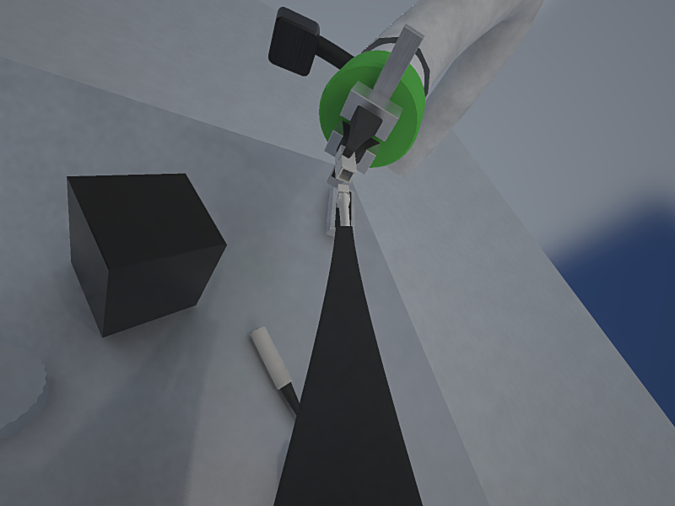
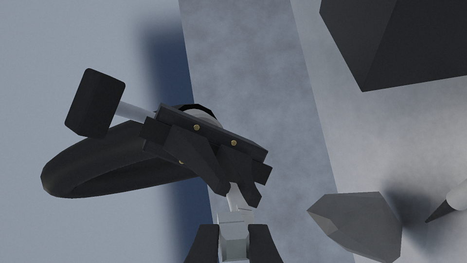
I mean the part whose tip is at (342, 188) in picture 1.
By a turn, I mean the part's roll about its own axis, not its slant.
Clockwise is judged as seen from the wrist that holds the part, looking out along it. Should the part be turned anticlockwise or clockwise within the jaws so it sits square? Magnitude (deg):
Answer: Anticlockwise, 12°

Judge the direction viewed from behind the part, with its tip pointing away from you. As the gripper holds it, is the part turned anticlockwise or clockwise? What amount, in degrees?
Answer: Clockwise, 12°
